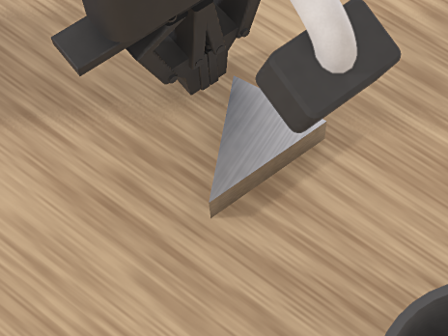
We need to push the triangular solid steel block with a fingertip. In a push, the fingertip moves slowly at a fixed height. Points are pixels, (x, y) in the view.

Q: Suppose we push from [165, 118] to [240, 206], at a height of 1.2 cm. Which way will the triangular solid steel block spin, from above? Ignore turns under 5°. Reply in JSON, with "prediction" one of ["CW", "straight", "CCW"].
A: {"prediction": "CCW"}
